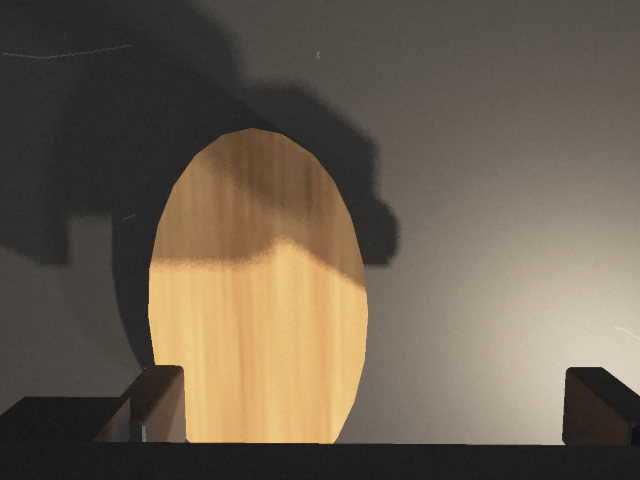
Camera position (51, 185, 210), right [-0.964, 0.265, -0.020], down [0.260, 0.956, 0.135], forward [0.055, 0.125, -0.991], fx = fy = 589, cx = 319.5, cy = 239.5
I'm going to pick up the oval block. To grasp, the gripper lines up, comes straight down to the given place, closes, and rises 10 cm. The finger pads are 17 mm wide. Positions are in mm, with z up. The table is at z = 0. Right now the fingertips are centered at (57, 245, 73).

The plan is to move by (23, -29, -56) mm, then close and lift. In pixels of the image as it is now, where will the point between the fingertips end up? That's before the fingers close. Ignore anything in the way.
(273, 272)

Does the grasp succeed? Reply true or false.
true

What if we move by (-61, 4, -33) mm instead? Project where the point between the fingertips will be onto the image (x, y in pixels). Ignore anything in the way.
(567, 319)

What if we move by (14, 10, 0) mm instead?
(326, 454)

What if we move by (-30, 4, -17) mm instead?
(480, 365)

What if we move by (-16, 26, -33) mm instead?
(436, 424)
